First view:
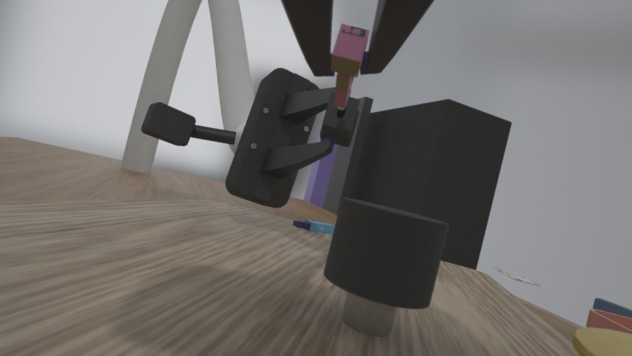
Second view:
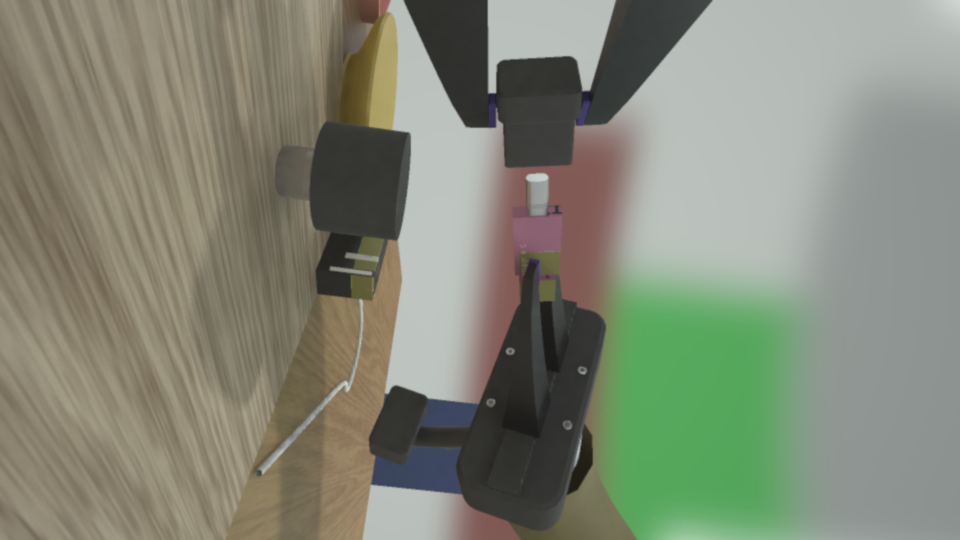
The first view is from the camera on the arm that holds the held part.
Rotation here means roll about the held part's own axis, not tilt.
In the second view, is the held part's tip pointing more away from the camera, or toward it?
Toward

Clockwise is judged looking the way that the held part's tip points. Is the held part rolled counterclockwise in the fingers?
No
